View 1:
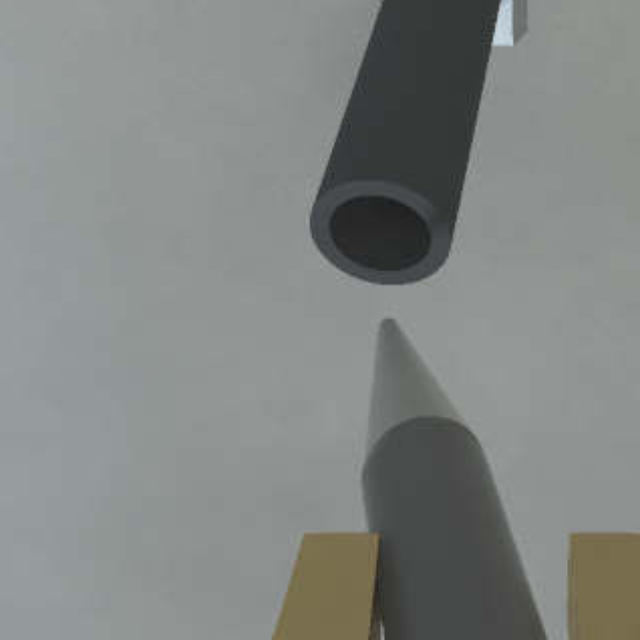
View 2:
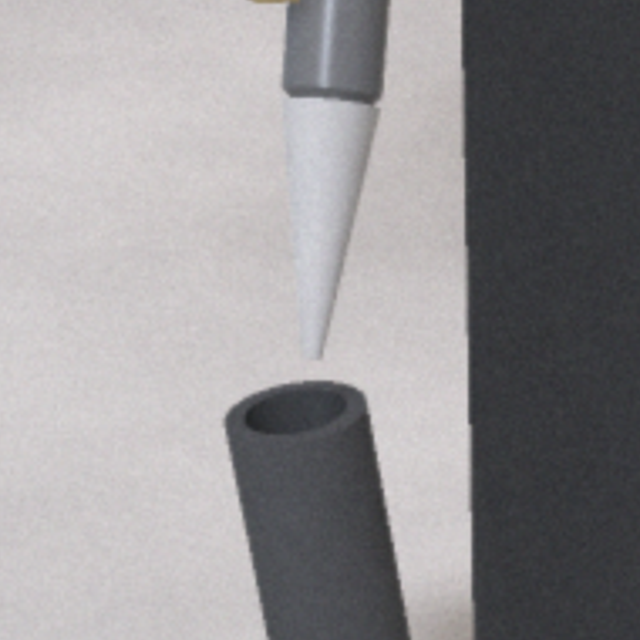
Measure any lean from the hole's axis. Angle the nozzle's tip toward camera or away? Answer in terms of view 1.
toward

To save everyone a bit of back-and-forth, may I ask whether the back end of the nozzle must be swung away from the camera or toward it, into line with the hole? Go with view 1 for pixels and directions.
Away

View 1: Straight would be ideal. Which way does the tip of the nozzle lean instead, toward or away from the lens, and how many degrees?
Away from the lens, 27°

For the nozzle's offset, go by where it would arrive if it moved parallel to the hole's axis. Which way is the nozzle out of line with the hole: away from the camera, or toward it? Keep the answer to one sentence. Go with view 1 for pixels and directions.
It is out of line away from the camera.

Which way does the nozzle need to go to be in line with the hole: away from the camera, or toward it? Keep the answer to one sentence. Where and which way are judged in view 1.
It needs to go toward the camera.

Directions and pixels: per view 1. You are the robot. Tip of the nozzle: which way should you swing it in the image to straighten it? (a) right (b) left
a

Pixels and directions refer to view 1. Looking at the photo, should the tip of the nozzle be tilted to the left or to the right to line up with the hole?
To the right.

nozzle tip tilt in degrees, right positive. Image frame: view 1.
-12

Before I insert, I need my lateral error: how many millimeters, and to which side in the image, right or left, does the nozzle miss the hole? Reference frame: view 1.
2.7 mm, right

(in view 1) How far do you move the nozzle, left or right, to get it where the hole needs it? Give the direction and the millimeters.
2.7 mm left
